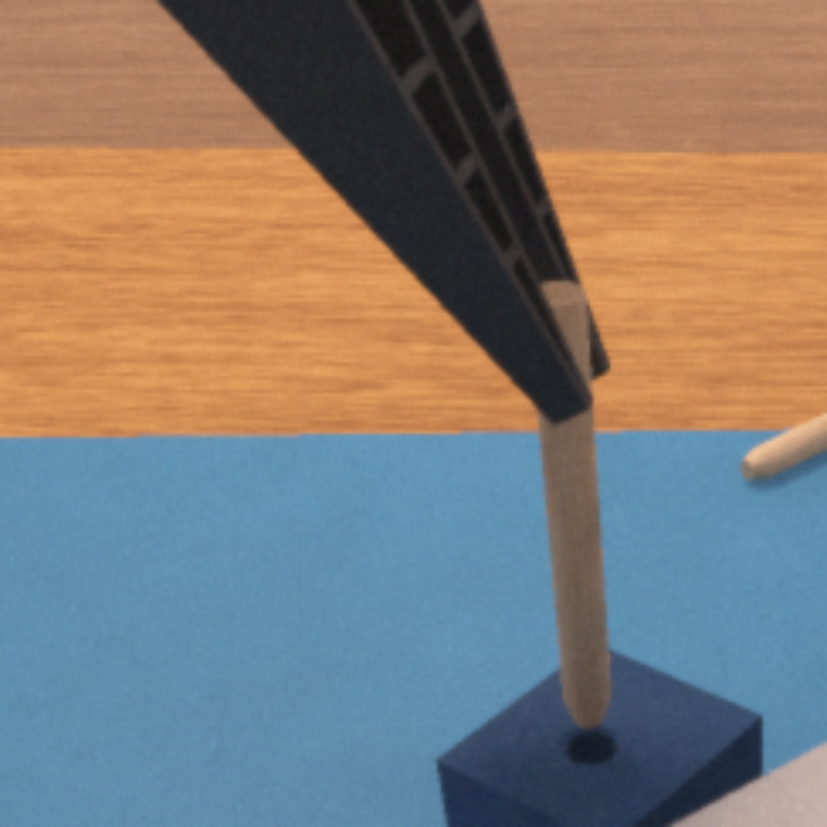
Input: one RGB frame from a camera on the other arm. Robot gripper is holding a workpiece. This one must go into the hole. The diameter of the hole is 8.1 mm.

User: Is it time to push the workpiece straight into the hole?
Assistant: Yes. It's lined up and straight, so push it straight in.
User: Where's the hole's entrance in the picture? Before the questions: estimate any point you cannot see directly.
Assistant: [591, 744]
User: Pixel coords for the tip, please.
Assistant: [589, 719]
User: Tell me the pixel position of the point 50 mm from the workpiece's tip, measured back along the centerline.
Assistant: [565, 408]
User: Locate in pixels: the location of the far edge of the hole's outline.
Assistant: [589, 728]
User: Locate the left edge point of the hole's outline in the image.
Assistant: [564, 746]
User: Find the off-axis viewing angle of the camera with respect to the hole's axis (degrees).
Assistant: 52 deg
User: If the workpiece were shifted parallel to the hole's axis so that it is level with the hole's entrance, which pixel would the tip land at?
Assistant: [591, 744]
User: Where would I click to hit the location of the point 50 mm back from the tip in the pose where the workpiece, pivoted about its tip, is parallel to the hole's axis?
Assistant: [565, 408]
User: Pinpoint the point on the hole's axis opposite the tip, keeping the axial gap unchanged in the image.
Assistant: [589, 719]
